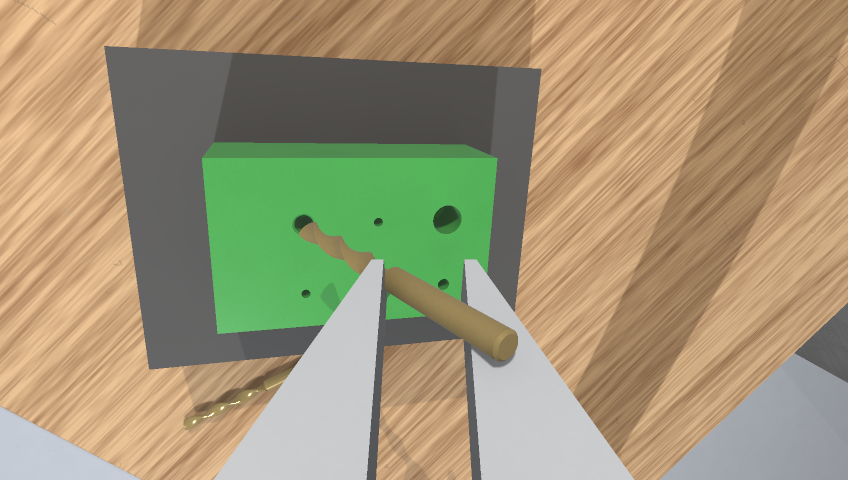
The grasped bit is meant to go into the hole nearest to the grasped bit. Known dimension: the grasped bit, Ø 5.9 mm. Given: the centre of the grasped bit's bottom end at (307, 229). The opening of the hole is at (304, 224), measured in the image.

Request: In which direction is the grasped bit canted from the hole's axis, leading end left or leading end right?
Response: Left

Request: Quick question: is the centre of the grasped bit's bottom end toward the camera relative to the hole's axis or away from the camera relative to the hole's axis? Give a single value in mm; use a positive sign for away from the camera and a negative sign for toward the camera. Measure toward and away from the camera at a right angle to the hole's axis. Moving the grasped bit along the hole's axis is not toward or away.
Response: -5.8

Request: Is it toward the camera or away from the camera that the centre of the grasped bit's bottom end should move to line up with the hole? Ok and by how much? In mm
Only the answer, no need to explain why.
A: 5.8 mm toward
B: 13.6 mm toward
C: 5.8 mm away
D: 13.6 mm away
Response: C

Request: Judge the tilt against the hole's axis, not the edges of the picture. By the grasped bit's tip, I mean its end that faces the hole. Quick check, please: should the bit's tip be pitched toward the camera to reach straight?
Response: No
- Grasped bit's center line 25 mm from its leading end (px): (351, 254)
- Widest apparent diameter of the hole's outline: 19 px
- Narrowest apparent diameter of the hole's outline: 18 px
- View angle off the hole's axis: 17°
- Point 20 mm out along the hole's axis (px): (307, 244)
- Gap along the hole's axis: 24.2 mm
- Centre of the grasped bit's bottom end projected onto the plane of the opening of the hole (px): (303, 207)
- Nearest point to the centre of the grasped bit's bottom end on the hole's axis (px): (308, 248)
